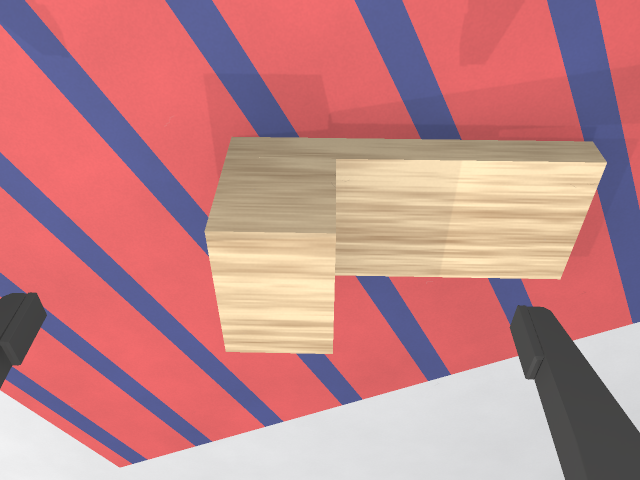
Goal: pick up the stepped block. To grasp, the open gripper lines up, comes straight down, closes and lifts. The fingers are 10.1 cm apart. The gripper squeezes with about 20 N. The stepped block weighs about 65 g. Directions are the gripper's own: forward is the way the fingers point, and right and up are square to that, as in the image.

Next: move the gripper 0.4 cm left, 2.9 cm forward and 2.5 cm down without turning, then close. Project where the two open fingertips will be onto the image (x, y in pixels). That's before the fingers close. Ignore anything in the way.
(97, 286) and (452, 295)

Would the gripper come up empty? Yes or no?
No
